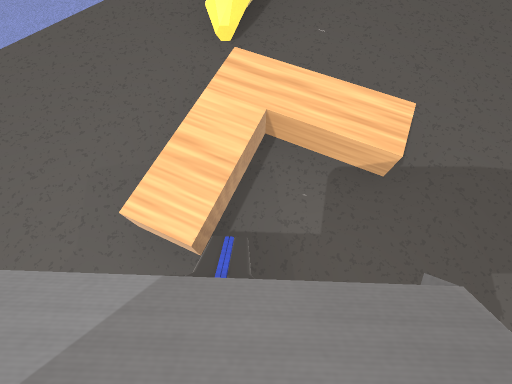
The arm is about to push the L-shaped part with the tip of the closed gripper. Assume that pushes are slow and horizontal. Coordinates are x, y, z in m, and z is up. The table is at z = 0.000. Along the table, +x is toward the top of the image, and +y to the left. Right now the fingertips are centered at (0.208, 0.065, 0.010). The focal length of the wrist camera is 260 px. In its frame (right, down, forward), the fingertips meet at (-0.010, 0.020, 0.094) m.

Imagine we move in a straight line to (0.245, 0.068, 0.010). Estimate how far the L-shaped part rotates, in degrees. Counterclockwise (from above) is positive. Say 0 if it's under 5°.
-15

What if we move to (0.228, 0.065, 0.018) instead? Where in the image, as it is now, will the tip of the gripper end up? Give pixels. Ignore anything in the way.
(230, 189)
